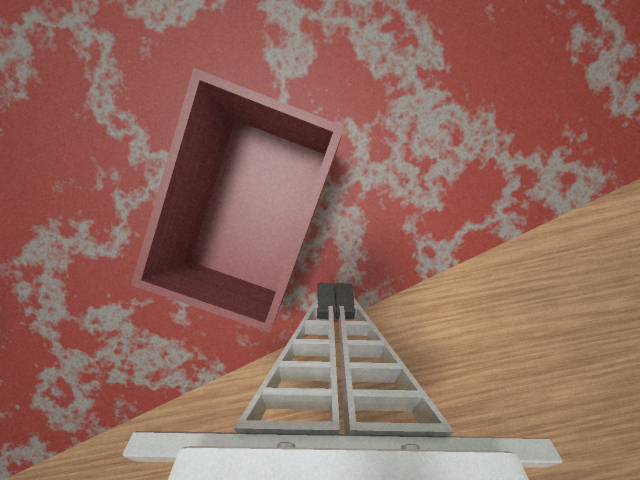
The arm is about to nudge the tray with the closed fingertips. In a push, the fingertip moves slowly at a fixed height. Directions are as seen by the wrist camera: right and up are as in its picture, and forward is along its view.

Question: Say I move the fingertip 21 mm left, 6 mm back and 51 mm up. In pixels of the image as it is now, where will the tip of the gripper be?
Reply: (293, 190)

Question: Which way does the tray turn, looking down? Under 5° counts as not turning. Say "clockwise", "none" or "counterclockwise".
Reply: counterclockwise

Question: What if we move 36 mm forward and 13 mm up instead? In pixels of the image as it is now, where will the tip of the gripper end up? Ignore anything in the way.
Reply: (331, 258)

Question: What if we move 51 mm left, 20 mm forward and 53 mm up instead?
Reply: (251, 196)

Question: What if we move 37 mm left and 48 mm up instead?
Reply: (266, 197)

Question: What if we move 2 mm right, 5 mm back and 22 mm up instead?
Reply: (339, 245)

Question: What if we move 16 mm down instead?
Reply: (334, 315)

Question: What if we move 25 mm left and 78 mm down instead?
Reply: (287, 430)
